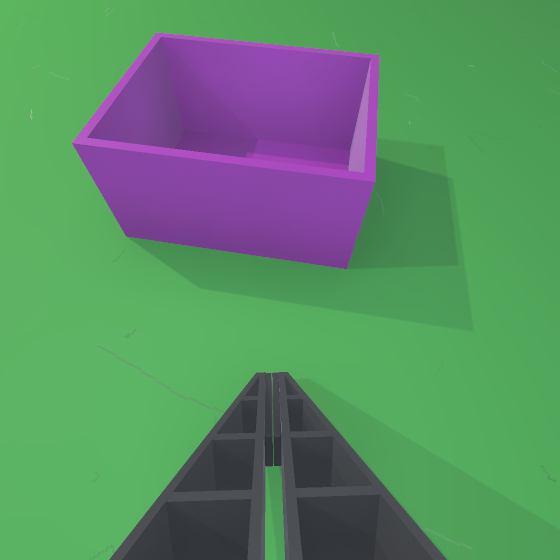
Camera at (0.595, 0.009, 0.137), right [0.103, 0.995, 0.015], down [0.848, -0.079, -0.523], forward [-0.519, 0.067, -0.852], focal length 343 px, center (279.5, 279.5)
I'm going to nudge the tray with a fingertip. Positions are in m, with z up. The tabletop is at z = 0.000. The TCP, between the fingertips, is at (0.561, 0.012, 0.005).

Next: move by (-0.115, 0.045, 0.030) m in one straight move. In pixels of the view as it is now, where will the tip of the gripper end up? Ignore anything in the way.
(342, 123)

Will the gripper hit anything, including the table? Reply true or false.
true
